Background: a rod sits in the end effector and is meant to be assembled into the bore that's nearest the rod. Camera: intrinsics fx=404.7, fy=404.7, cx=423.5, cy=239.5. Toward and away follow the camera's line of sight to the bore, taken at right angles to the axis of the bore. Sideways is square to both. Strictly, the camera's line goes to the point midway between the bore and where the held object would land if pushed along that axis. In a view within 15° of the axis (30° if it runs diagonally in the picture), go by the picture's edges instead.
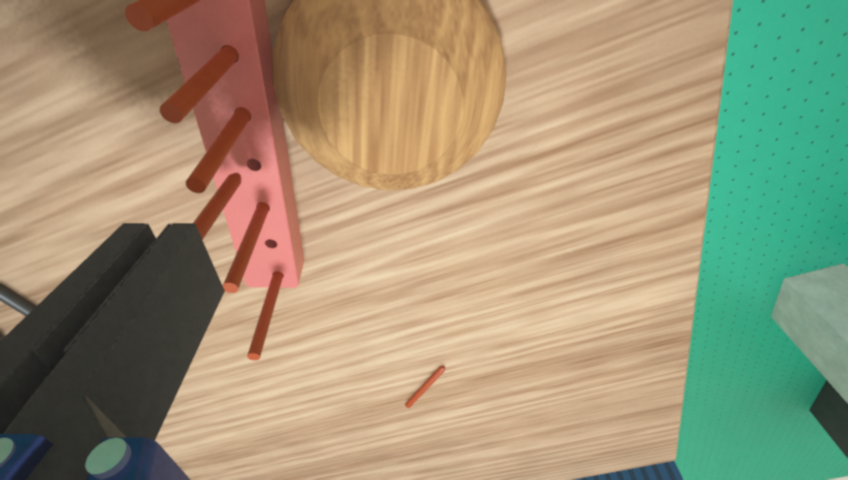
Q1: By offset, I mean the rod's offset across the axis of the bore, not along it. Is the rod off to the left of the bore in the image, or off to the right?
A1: It's off to the left.
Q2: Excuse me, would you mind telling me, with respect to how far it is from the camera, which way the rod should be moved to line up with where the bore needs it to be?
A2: Nearer the camera
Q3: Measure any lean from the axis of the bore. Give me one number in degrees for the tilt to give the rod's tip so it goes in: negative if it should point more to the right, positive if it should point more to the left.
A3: +4°
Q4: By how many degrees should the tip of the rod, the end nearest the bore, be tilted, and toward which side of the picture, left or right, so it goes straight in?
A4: 4° to the left
